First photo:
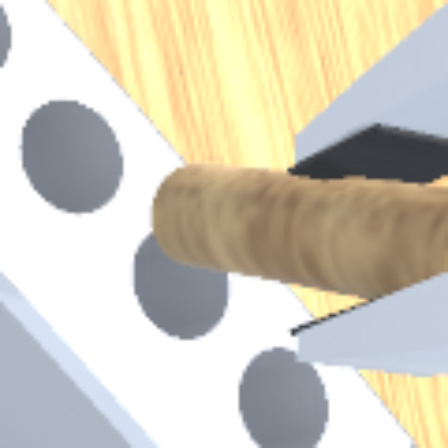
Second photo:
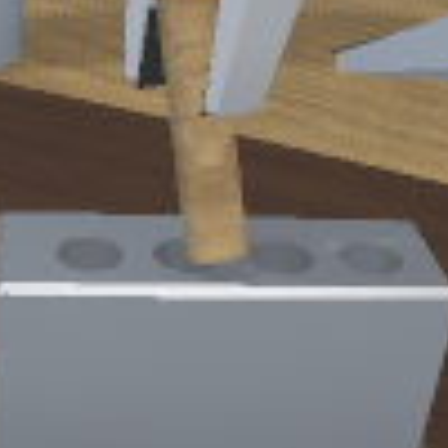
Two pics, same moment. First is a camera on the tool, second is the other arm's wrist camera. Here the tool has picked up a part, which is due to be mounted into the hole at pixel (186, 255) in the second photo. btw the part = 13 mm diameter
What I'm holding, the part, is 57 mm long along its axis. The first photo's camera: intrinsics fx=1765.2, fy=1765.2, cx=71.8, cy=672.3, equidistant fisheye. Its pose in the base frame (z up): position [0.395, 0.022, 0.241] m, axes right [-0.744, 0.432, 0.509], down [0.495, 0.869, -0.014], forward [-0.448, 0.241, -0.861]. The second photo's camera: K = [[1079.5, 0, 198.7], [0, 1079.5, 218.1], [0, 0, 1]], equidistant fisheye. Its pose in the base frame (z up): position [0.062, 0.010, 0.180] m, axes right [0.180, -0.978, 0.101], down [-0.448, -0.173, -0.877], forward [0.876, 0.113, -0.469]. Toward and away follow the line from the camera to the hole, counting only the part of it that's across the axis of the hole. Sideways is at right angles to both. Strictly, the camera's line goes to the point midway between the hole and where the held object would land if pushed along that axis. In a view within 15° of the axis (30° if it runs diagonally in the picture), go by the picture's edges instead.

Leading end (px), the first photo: (196, 214)
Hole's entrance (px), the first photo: (181, 282)
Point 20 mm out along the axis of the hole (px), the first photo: (278, 248)
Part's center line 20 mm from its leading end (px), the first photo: (286, 226)
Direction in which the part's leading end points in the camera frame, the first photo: [-0.46, -0.29, 0.84]
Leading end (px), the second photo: (217, 253)
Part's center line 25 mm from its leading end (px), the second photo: (203, 138)
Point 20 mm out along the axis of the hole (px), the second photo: (195, 173)
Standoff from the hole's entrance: 3.9 mm
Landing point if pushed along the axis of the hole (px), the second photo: (215, 269)
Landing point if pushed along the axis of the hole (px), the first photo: (178, 221)
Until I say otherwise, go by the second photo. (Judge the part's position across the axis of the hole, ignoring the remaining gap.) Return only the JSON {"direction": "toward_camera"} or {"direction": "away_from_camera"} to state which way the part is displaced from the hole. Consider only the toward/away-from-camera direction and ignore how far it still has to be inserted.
{"direction": "toward_camera"}
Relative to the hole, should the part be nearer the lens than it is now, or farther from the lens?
Farther
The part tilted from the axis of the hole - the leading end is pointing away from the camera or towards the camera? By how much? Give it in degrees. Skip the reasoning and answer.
12 degrees towards
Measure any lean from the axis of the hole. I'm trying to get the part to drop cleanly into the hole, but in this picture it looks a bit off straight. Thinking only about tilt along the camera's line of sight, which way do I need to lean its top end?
Toward the camera
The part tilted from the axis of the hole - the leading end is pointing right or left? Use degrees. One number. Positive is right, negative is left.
+13
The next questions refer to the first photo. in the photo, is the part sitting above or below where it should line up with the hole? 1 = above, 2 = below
1
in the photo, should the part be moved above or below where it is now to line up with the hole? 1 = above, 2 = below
2
